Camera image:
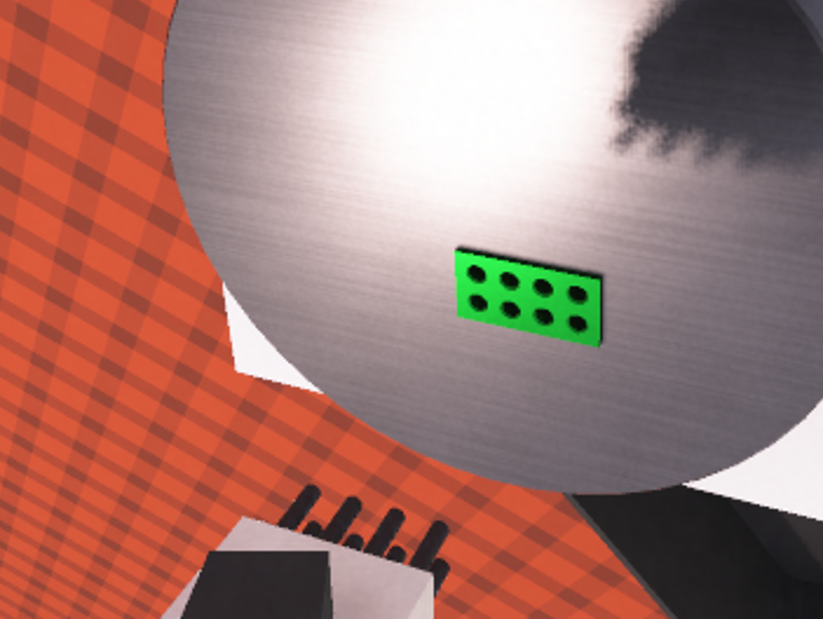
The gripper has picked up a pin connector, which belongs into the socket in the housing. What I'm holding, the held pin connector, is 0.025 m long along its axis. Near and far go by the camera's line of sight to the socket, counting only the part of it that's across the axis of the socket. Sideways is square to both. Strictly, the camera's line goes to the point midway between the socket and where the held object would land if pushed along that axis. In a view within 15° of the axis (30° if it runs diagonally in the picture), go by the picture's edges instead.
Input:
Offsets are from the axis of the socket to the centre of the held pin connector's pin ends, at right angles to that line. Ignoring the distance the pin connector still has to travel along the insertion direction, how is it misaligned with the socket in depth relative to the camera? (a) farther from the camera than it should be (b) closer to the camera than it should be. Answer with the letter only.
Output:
b

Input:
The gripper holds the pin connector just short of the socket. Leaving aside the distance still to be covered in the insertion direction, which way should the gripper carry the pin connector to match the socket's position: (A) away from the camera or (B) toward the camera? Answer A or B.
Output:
A

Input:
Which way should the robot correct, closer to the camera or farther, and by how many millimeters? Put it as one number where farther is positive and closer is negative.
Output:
+3.5 mm

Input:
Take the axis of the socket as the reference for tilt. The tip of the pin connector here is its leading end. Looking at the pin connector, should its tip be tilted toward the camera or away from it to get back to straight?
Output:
toward

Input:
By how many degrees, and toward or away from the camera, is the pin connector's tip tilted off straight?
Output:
5 degrees, away from the camera.

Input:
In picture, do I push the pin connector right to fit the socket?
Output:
Yes

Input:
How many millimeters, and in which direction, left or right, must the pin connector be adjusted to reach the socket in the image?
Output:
2.0 mm, right

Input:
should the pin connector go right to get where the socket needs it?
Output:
yes
